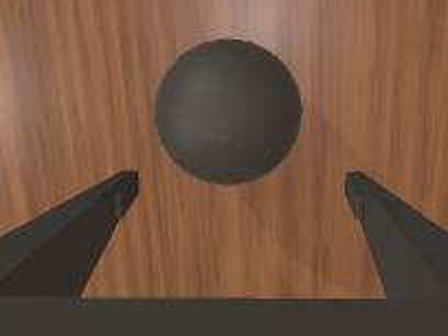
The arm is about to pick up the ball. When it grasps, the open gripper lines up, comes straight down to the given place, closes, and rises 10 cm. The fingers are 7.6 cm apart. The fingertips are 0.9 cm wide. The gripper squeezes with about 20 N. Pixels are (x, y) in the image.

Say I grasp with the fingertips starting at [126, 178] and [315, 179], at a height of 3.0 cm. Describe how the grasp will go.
It slips out as the fingers close.
